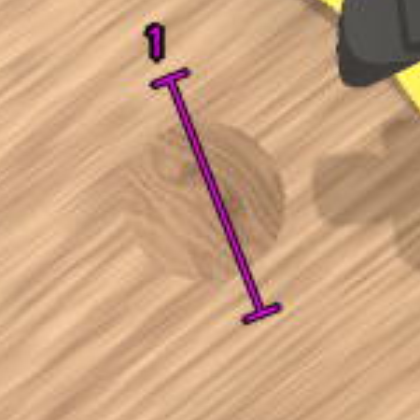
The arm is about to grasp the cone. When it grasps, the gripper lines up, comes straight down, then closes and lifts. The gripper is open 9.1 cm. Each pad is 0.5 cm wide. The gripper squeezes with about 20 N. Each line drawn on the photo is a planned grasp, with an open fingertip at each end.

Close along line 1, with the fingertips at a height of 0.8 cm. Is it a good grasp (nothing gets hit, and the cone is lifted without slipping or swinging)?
No
